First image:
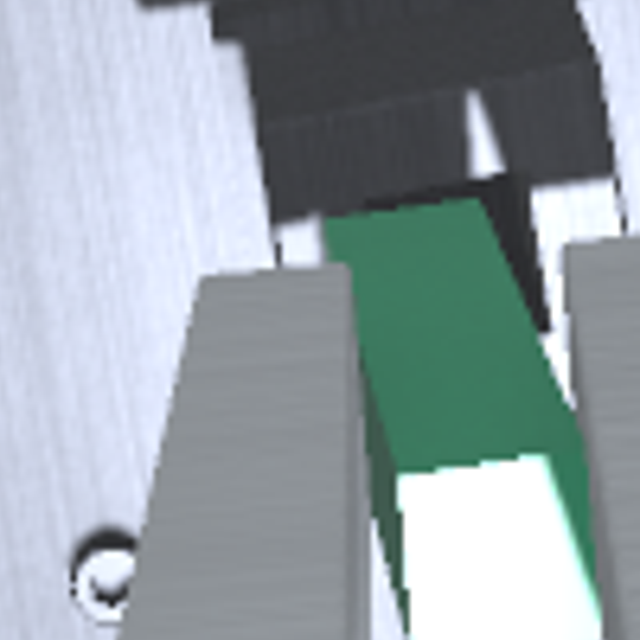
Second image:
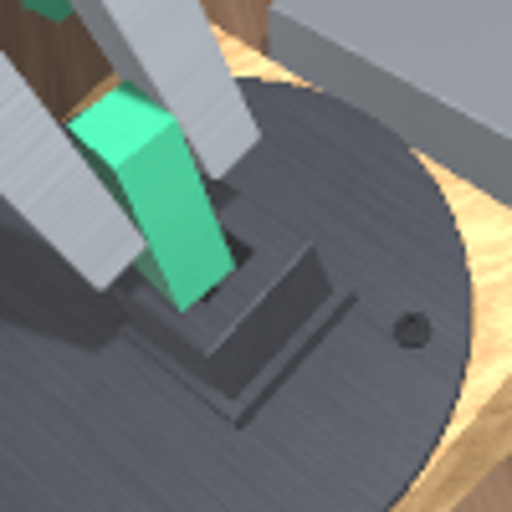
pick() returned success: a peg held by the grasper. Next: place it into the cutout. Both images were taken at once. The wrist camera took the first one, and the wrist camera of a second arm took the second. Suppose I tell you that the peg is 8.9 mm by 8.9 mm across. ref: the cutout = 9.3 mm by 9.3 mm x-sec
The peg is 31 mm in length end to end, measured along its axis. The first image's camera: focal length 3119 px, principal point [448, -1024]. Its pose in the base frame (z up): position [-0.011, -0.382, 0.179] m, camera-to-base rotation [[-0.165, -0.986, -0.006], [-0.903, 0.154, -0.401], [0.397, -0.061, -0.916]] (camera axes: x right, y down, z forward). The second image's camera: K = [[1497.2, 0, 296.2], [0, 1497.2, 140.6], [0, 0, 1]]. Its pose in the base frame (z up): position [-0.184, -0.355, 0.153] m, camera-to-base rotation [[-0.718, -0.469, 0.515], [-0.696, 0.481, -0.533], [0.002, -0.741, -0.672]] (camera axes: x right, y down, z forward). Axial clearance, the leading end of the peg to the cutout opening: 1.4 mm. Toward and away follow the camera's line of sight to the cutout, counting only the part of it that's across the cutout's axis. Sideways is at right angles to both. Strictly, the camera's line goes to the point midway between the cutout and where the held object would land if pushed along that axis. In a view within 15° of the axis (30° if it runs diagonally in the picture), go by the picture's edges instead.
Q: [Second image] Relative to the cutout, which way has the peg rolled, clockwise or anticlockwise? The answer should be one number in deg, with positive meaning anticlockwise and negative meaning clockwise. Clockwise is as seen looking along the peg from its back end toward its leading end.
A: -4.9
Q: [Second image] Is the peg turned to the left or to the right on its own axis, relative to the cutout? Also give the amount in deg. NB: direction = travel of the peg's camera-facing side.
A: left, 4.9 degrees
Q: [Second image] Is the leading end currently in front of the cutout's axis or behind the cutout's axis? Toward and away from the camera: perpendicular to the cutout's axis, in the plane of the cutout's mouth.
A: in front
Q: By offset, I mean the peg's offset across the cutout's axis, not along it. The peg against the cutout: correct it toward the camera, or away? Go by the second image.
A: away
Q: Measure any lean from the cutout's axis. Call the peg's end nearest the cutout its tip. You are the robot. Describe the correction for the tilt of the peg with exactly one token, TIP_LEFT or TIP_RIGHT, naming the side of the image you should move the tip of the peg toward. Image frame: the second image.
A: TIP_RIGHT
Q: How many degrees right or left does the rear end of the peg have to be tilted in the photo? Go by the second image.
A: 3.6° left.
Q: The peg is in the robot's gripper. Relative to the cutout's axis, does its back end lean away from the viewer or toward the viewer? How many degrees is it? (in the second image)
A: away, 1.0 degrees
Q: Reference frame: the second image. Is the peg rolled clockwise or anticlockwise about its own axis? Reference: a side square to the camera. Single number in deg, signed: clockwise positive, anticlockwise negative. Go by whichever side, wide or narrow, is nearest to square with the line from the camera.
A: -19.4
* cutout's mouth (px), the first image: [456, 267]
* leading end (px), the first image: [407, 287]
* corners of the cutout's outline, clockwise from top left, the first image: [362, 203], [523, 170], [550, 331], [389, 364]
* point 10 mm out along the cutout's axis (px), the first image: [473, 342]
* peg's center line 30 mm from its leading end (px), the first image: [497, 546]
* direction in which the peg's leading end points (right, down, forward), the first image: [-0.15, 0.01, 0.99]
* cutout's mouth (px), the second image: [205, 258]
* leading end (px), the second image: [186, 269]
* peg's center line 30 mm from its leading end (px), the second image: [124, 129]
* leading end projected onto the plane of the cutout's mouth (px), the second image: [189, 274]
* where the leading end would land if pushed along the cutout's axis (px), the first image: [405, 277]
